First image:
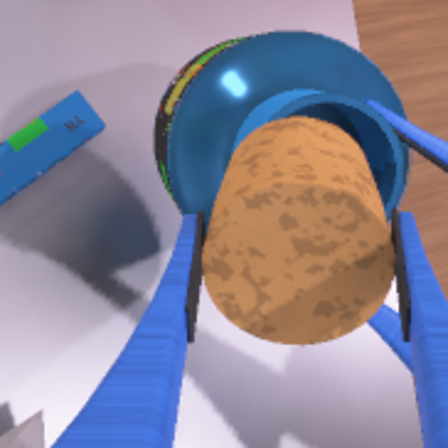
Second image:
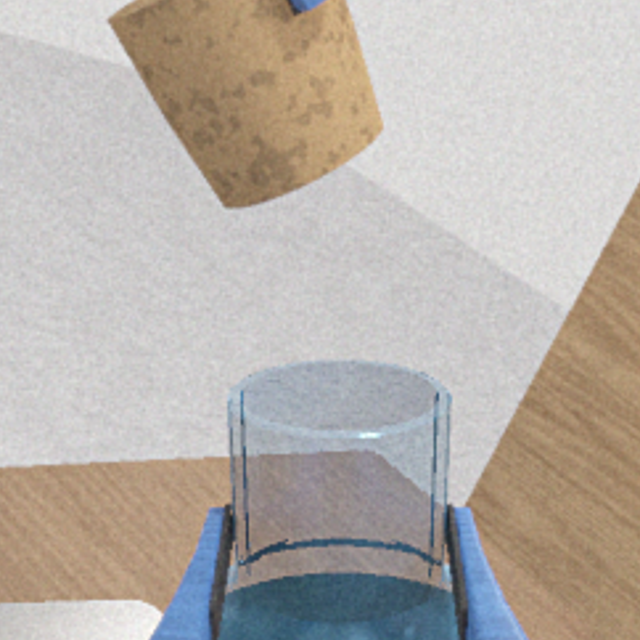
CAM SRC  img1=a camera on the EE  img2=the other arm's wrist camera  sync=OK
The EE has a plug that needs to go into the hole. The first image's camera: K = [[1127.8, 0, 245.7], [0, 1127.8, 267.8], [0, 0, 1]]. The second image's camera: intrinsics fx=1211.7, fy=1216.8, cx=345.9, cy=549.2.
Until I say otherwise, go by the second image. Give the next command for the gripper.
Tilt the plug's rear end 24.6 degrees to the right and 4.6 degrees further from the camera, pivoting on its leading end. Shift the plug 5.3 mm to the right and 11.1 mm nearer to the camera. Then slide it straight in.
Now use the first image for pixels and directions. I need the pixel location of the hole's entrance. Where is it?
[327, 173]
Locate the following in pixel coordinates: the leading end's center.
[298, 181]
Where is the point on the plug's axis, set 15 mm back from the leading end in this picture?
[298, 223]
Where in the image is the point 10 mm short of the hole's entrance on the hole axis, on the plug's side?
[337, 177]
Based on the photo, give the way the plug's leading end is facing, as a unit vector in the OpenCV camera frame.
[0.04, -0.55, 0.84]
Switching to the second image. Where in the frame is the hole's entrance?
[339, 394]
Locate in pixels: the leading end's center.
[301, 163]
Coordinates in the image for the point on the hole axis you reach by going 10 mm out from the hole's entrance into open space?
[339, 330]
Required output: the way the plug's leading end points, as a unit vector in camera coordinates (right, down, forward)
[0.41, 0.77, 0.49]
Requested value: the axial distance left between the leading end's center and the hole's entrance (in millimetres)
32.0
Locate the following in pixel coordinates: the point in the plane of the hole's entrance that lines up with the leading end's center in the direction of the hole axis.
[305, 370]
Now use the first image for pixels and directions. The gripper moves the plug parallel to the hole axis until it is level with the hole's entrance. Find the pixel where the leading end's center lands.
[271, 167]
